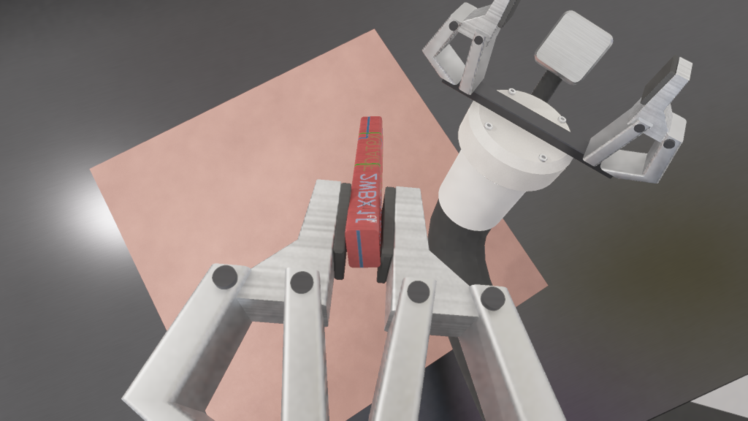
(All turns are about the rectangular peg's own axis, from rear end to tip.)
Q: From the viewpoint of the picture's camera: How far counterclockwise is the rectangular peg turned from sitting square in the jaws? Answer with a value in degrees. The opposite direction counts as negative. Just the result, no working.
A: 8

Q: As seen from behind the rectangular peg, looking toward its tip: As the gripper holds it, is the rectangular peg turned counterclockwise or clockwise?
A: Counterclockwise

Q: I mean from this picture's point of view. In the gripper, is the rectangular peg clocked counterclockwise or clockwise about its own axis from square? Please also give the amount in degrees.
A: Counterclockwise, 8 degrees

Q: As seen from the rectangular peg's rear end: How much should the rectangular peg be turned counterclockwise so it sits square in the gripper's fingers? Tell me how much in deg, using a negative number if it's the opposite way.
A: -8
